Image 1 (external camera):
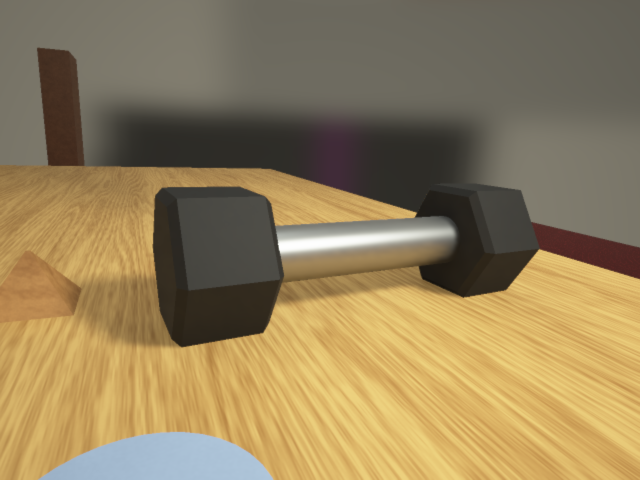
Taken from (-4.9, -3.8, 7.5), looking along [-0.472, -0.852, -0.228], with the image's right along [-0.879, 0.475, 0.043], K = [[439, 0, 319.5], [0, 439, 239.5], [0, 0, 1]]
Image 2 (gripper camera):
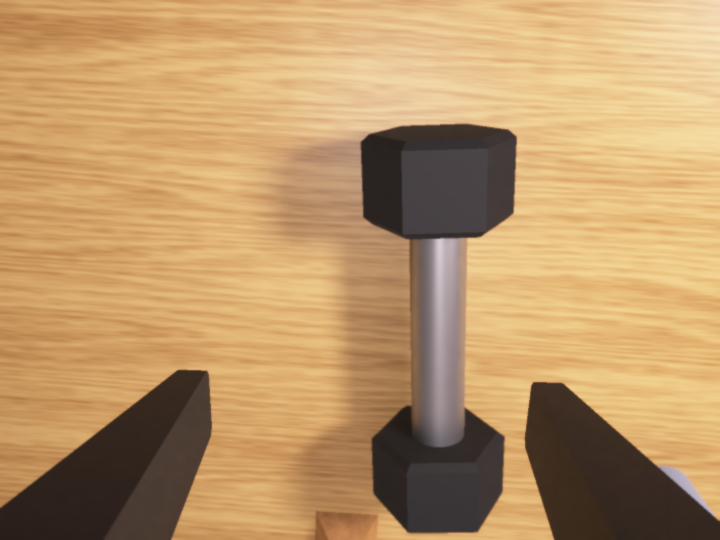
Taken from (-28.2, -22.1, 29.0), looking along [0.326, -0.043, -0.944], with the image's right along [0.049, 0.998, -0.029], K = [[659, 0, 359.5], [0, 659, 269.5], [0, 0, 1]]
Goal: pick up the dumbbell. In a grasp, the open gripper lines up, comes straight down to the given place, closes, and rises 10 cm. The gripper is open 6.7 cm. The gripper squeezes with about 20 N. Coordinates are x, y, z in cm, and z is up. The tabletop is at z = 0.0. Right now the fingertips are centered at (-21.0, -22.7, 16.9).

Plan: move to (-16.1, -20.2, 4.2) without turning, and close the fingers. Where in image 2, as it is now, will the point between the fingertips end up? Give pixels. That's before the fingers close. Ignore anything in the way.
(438, 347)

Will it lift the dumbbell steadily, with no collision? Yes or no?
No

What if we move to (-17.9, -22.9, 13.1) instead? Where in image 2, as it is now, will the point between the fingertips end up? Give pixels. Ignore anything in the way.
(365, 431)

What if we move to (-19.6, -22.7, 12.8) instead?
(373, 373)
